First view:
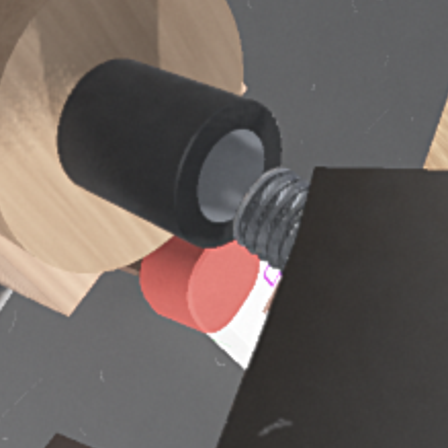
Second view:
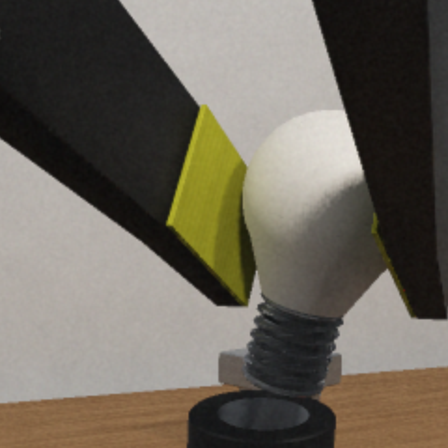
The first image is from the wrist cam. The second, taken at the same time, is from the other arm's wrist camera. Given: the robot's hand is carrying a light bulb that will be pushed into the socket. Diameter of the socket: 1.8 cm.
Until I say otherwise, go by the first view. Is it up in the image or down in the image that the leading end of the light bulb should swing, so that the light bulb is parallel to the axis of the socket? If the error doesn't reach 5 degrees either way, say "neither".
Down

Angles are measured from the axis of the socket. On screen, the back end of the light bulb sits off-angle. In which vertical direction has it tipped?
Down
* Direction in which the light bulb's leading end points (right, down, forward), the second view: [-0.28, 0.93, 0.21]
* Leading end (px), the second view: [282, 380]

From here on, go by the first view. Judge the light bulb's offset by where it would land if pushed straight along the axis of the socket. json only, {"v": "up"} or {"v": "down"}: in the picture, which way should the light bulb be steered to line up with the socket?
{"v": "up"}

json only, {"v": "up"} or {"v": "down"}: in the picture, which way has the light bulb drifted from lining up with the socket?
{"v": "down"}
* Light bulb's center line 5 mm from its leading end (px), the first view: [282, 219]
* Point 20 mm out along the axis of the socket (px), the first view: [316, 212]

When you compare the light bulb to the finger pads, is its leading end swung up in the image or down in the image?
Up
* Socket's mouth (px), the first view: [232, 176]

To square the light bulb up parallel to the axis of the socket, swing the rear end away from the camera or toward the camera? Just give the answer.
Toward

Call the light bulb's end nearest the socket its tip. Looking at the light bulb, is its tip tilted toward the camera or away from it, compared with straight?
toward
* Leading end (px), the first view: [261, 205]
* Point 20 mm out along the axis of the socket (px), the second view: [269, 315]
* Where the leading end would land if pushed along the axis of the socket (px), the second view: [279, 415]
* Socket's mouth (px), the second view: [263, 413]
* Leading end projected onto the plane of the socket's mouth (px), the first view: [232, 192]

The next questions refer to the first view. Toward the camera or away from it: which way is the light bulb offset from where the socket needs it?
Away

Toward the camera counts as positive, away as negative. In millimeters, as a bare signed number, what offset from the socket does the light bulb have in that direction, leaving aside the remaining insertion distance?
-2

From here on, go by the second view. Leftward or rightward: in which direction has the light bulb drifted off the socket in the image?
Rightward
